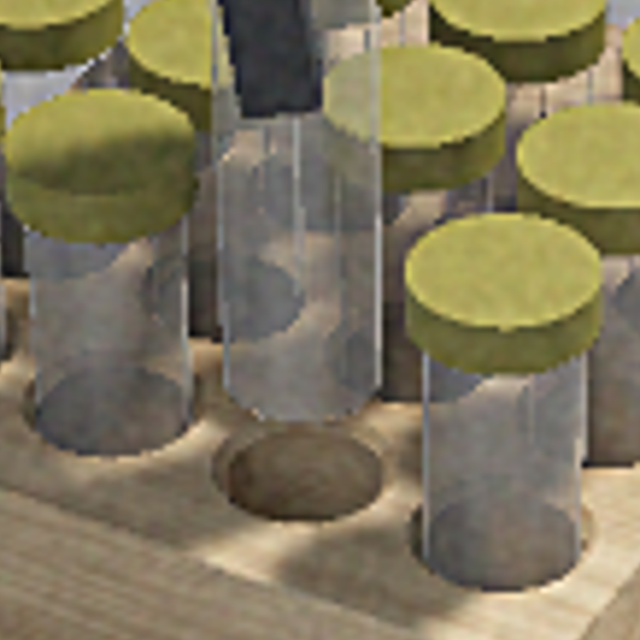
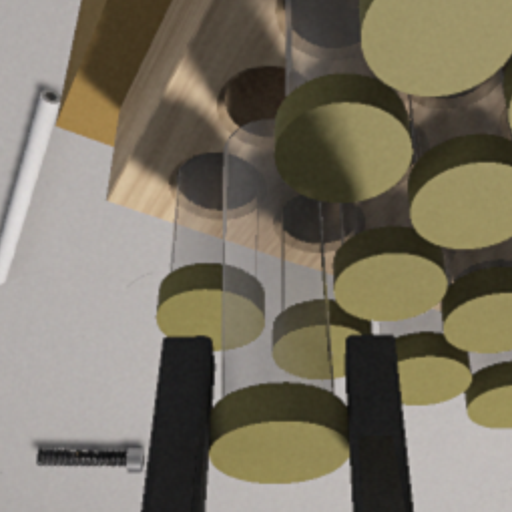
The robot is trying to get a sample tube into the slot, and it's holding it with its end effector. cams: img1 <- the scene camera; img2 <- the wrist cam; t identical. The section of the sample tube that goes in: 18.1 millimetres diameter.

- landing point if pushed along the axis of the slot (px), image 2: [270, 108]
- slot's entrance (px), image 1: [305, 466]
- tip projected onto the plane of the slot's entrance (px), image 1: [305, 466]
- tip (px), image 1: [303, 383]
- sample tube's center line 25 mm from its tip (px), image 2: [273, 250]
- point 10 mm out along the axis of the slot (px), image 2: [270, 144]
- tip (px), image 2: [270, 151]
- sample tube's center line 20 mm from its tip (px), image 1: [299, 235]
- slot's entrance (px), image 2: [270, 108]
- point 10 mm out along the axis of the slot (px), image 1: [303, 396]
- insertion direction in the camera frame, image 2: [-0.02, -0.84, 0.55]
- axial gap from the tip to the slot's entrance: 11.9 mm
